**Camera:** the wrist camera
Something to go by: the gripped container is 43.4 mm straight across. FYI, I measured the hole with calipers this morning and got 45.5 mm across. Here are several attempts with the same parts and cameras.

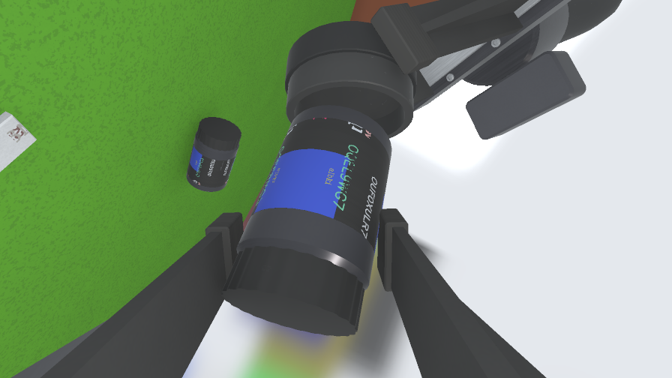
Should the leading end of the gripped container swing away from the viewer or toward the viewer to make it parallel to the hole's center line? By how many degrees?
Toward, 18°
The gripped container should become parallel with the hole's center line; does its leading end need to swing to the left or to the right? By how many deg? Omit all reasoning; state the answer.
Left, 10°

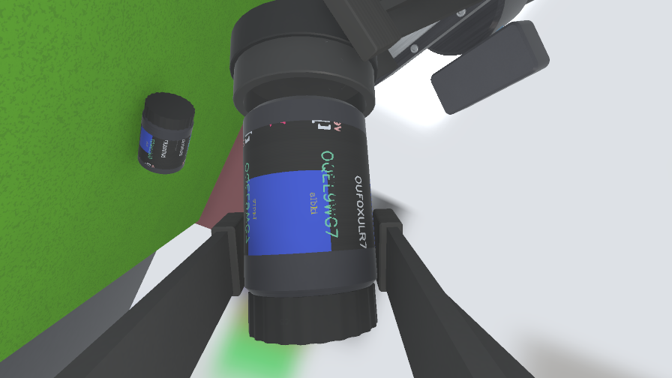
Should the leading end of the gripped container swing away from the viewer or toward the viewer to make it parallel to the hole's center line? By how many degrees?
0°
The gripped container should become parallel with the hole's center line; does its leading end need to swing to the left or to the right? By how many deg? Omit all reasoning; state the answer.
Right, 2°

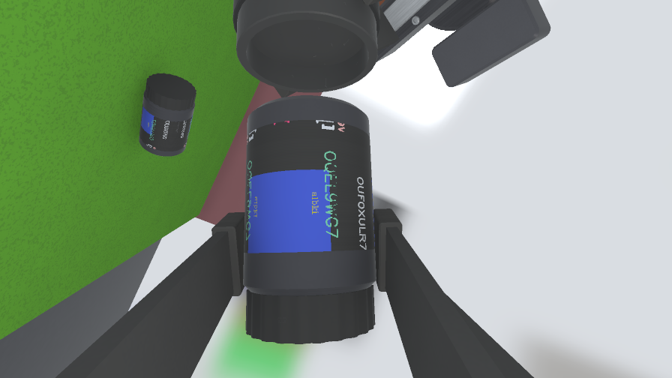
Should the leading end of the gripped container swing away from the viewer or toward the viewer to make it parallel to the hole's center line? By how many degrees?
0°
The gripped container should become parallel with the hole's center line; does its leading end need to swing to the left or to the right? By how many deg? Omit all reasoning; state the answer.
0°

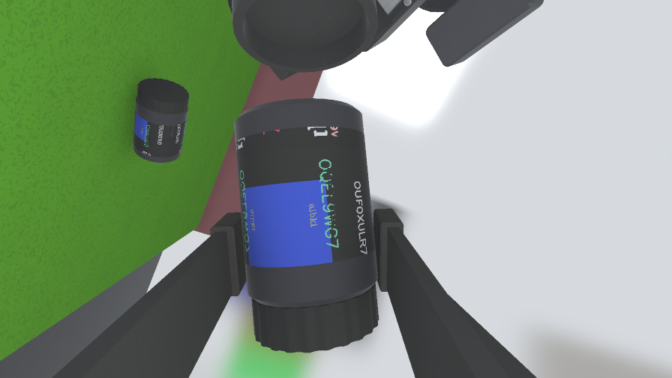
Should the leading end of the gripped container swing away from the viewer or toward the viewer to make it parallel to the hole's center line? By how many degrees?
Away, 9°
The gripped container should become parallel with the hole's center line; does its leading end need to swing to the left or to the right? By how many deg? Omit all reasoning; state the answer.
0°

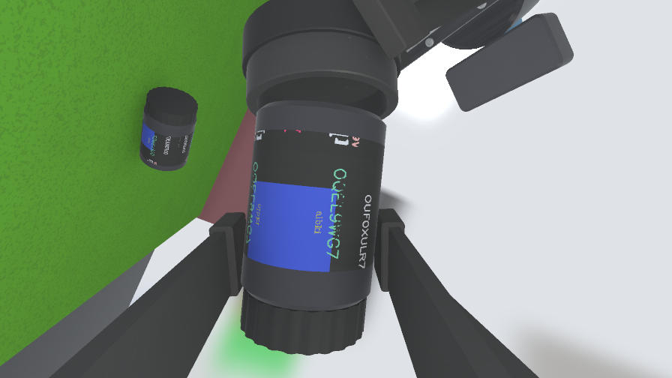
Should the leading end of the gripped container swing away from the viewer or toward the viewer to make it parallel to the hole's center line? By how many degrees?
Away, 10°
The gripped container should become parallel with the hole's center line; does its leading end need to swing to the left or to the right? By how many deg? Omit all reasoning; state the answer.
Left, 7°

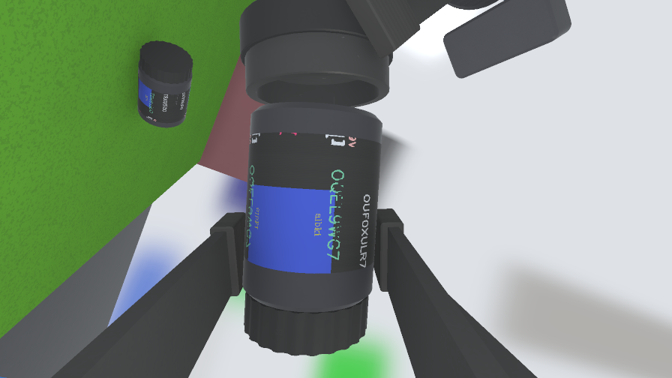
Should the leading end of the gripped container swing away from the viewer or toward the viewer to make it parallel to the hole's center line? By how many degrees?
Away, 1°
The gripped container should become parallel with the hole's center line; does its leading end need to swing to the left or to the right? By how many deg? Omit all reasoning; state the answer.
Left, 5°

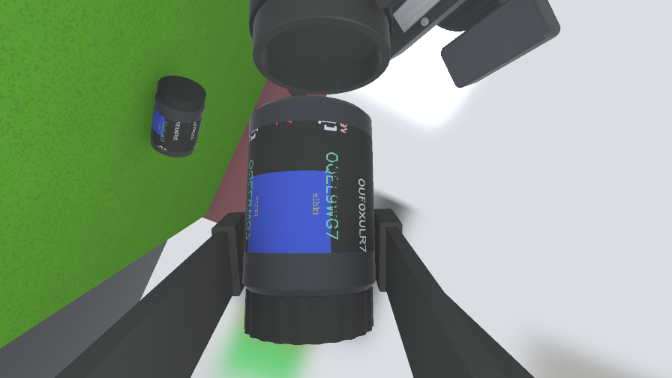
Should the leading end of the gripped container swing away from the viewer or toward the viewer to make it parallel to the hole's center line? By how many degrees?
Away, 1°
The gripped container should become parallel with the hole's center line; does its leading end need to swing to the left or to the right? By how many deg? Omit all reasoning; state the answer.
Left, 1°
